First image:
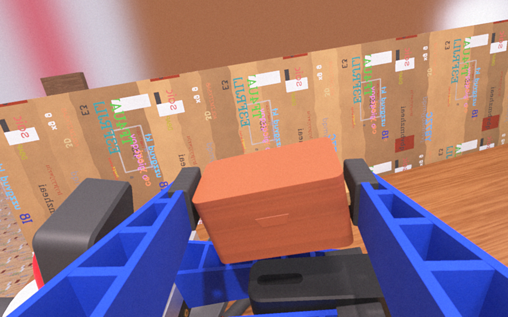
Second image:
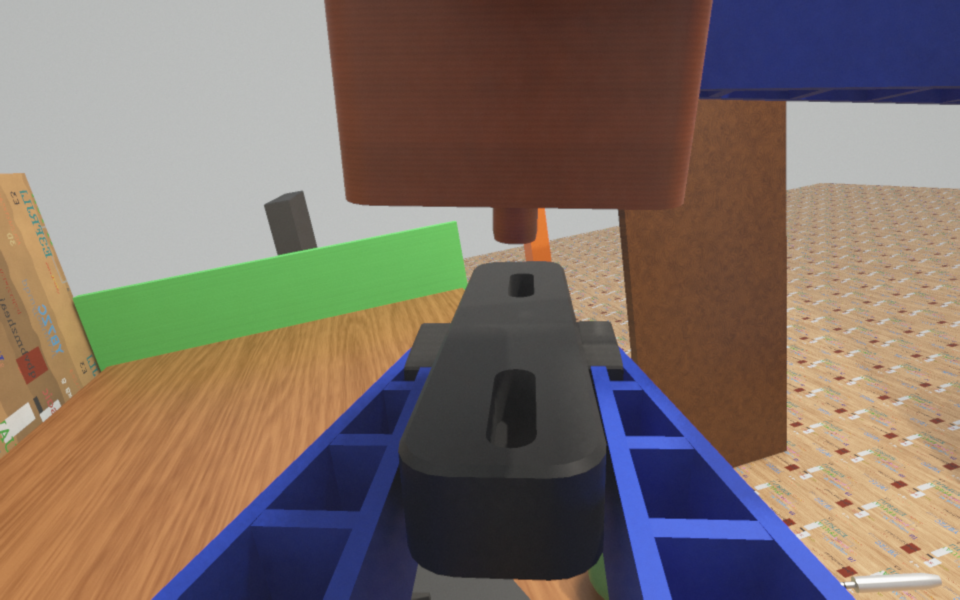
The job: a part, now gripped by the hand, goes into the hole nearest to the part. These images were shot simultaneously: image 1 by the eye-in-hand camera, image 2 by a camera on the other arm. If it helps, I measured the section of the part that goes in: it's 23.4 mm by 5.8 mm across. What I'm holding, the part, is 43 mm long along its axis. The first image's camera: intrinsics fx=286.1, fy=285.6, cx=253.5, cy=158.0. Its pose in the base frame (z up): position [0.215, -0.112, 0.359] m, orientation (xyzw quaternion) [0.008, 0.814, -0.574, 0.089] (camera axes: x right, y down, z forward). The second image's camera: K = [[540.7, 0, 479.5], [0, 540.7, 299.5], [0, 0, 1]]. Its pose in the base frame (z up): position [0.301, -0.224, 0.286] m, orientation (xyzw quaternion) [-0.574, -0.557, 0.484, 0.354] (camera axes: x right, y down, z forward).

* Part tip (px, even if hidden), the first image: [287, 242]
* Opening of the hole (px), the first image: [279, 279]
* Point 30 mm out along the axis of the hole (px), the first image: [272, 235]
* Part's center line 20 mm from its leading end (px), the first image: [278, 210]
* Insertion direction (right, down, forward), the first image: [0.16, 0.89, 0.43]
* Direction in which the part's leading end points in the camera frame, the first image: [0.27, 0.85, 0.46]
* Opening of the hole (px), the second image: [513, 402]
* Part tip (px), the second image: [516, 221]
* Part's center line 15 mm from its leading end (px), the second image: [519, 113]
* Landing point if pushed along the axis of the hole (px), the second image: [520, 382]
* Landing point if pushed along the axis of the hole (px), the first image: [292, 280]
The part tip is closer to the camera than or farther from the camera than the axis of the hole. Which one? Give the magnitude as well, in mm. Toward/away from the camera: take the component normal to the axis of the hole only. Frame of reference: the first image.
1.6 mm closer
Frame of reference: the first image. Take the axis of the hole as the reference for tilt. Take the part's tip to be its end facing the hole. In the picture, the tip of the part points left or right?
right
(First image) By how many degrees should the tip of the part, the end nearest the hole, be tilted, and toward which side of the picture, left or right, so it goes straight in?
7° to the left
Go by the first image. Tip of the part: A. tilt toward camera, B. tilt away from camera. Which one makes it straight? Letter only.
A
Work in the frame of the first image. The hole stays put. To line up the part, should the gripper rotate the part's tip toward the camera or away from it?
Rotate the tip 2° toward the camera.
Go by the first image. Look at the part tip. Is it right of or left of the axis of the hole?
Right
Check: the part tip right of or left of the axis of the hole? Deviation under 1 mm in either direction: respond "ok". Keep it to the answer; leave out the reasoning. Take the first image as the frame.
Right
